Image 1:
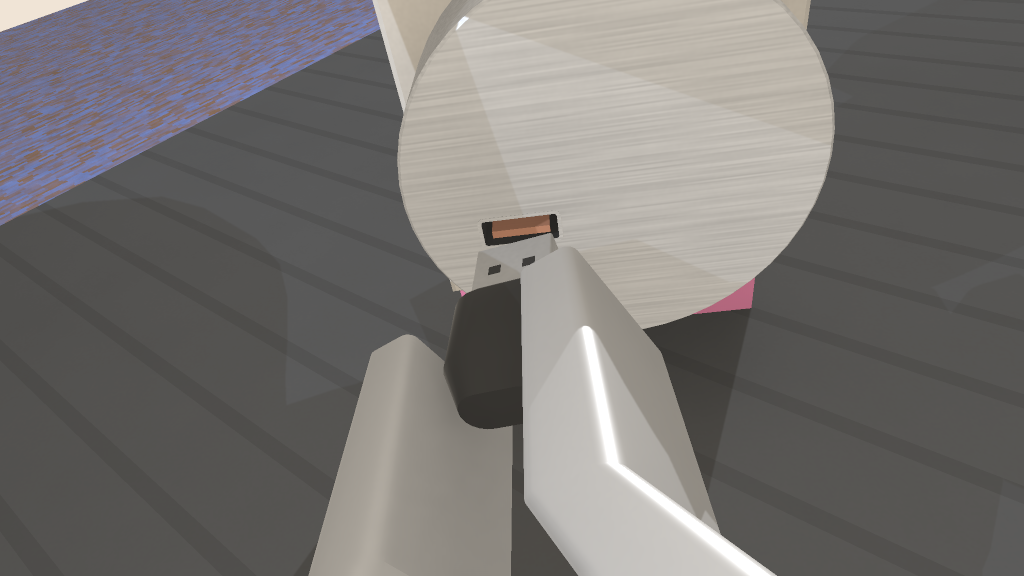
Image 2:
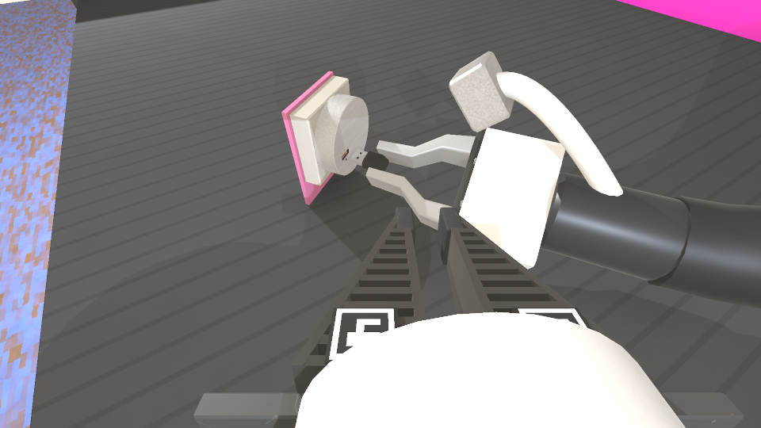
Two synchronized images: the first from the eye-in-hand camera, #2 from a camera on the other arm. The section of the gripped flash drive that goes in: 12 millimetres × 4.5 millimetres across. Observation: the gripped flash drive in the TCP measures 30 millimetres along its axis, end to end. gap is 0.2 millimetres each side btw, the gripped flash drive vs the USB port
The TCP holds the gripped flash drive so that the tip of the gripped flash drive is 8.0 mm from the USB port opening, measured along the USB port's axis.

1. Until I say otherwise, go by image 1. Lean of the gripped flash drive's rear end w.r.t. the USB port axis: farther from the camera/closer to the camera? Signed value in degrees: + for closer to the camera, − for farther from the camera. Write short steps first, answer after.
If it were straight, the gripped flash drive would be seen about 38° from end-on
It's seen about 39° from end-on
Its rear end leans 39 - 38 = 1° farther from the camera, so its tip points closer to the camera
Answer: -1

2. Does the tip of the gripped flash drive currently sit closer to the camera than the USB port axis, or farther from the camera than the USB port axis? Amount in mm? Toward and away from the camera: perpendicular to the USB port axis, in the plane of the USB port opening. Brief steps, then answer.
Image 1: tip at (519, 252), USB port at (520, 230)
Image 2: tip at (353, 155), USB port at (345, 154)
Let g be the gap along the axis, d the offset away from image 1's camera, and s the offset to the right in image 1
s ≈ -0.2 mm
In image 1 it looks 3.4 mm out along the axis: 0.58 g + 0.81 d = 3.4
In image 2 it looks 6.8 mm out along the axis: 0.91 g + 0.23 d + 0.34 s = 6.8
Solving: g = 7.9 mm, d = -1.5 mm
Answer: 1.5 mm closer

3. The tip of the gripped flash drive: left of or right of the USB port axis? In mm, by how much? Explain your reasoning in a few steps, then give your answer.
Tip at (519, 252), USB port at (520, 230)
Gap along the axis ≈ 8.0 mm
Pushed straight in, it lands at (519, 222)
Its miss has a component of 1.4 px left
Scale that way ≈ 6.13 px/mm
Offset = 1.4 / 6.13 = 0.2 mm
Answer: 0.2 mm left

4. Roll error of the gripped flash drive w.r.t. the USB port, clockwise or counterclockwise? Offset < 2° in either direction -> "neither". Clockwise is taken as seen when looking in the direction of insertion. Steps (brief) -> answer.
Across its tip, its midline runs from (483, 261) to (556, 243)
Matched to the USB port, that would run from (480, 255) to (558, 249)
So it's rolled about 12° counterclockwise
Answer: counterclockwise

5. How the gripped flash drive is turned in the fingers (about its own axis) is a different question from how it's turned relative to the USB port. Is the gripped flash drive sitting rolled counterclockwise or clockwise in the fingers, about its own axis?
clockwise

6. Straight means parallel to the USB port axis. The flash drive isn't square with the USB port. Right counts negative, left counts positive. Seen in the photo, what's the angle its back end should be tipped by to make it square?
-4°
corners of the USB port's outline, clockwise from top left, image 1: (480, 222), (556, 213), (559, 237), (485, 246)
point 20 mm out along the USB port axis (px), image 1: (521, 313)
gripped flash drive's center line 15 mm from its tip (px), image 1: (512, 321)
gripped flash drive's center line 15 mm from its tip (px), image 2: (369, 160)
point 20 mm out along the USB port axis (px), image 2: (367, 160)
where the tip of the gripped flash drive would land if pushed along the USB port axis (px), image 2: (345, 153)
